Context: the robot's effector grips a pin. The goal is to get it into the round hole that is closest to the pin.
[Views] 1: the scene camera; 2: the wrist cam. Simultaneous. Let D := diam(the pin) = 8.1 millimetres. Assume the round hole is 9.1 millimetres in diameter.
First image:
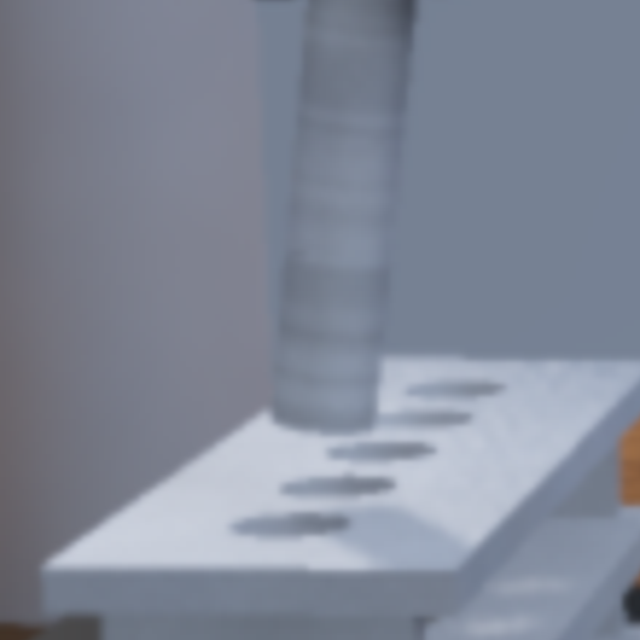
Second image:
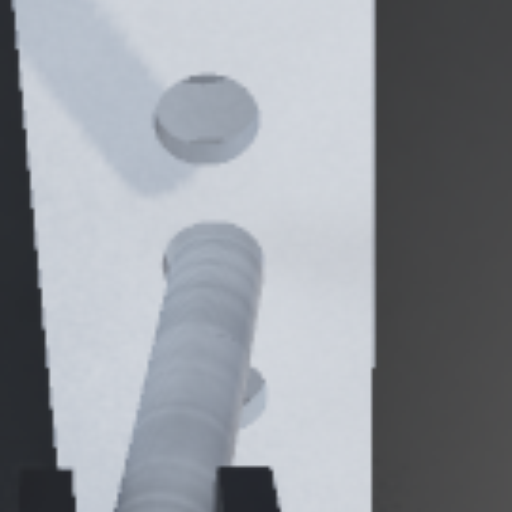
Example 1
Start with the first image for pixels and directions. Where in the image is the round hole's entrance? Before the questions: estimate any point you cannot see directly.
[338, 486]

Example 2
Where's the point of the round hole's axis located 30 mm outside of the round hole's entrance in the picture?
[322, 110]

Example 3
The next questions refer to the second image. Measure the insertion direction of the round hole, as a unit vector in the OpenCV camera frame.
[0.02, -0.54, 0.84]

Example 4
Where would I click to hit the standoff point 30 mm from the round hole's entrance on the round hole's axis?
[222, 481]

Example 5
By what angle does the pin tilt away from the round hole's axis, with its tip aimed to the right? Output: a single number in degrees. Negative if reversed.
8

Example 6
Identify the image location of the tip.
[217, 273]

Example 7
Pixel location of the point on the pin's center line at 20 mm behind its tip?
[189, 413]

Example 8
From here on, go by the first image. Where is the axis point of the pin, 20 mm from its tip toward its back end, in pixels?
[346, 173]

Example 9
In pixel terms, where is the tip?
[322, 423]

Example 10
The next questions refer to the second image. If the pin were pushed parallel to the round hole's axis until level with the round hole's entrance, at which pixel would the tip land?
[215, 237]

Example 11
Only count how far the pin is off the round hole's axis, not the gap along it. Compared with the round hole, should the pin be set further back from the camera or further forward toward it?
Further back

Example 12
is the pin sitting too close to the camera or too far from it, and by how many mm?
too close to the camera, 3 mm

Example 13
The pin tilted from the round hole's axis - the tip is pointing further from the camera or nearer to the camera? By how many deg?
1° further

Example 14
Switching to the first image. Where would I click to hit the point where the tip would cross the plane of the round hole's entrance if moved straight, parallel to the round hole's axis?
[325, 493]

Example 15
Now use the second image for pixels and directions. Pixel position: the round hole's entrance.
[213, 263]

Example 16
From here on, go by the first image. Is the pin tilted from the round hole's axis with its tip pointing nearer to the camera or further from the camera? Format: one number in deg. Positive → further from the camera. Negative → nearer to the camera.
3

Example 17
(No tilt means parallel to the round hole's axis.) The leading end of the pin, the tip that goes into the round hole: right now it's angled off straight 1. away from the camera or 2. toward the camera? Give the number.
1
